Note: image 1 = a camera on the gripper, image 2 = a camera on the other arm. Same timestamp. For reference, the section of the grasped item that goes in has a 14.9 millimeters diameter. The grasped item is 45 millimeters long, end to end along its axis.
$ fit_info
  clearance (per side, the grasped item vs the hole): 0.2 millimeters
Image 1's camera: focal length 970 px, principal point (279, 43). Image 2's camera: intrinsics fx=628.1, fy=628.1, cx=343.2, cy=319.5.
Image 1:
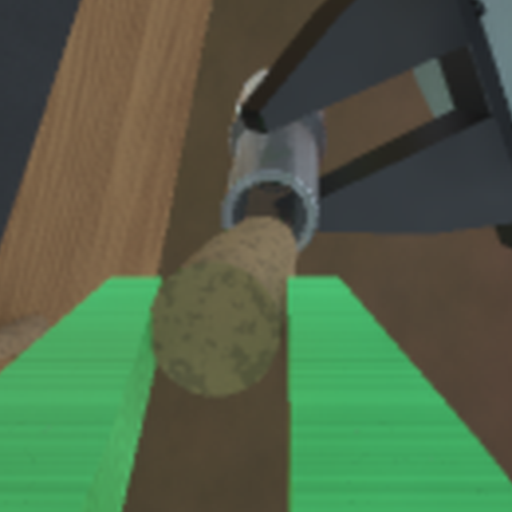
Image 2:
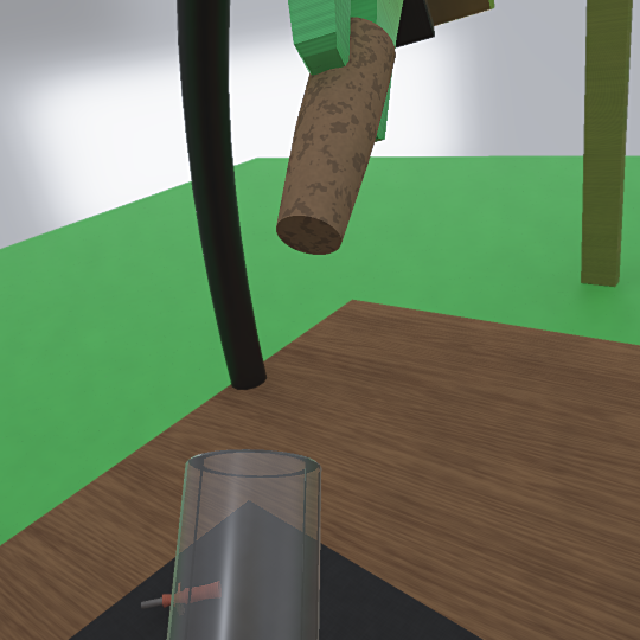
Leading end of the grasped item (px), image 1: (262, 250)
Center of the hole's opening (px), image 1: (269, 216)
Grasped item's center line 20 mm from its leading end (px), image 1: (244, 279)
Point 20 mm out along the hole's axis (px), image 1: (265, 254)
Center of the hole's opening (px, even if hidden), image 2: (254, 464)
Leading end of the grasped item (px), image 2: (308, 236)
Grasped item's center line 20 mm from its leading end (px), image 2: (332, 146)
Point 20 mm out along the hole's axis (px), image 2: (262, 339)
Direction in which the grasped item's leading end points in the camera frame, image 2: [-0.19, 0.88, -0.44]
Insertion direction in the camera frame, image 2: [0.00, 0.90, -0.43]
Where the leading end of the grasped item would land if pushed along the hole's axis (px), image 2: (302, 460)
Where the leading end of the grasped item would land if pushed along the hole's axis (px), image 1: (270, 180)
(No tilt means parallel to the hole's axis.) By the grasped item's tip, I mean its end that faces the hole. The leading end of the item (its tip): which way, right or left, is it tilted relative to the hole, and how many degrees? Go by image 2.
Left, 11°
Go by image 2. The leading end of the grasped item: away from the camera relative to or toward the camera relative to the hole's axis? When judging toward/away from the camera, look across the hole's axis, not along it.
Toward
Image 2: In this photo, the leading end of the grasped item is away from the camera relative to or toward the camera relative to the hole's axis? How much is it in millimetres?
Toward, 3.6 mm
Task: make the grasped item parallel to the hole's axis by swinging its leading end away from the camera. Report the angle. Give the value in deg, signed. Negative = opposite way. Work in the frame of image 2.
0
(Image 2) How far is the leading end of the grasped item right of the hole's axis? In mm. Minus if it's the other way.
6.9
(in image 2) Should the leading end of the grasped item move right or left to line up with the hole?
Left
